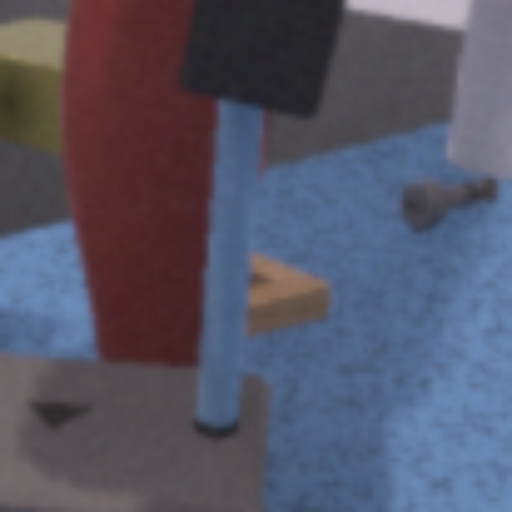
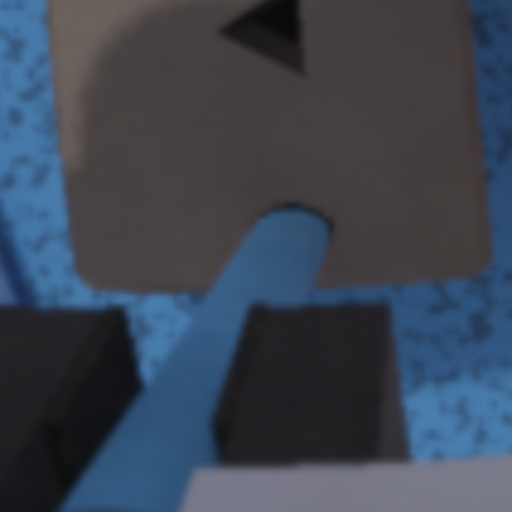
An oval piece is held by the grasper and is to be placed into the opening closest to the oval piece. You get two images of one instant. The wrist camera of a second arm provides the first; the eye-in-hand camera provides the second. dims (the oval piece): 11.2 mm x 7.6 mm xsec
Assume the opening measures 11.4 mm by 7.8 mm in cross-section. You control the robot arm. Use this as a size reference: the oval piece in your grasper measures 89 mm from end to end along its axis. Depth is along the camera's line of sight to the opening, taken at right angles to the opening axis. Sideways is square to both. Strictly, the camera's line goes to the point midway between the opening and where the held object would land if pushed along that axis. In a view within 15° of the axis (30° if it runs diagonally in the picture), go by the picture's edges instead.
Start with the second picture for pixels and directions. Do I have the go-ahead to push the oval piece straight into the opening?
Yes. It's lined up and straight, so slide it straight in.
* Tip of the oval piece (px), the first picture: (217, 414)
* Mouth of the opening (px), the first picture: (216, 425)
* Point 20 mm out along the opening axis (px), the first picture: (224, 323)
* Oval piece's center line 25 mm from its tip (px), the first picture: (227, 284)
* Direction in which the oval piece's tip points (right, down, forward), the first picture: [-0.03, 0.87, 0.49]
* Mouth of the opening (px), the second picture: (293, 231)
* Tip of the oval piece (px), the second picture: (291, 235)
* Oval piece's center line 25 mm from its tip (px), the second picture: (264, 286)
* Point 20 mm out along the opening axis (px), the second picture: (271, 269)
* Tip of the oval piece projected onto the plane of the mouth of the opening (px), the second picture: (293, 231)
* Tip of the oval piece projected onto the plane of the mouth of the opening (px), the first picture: (216, 425)
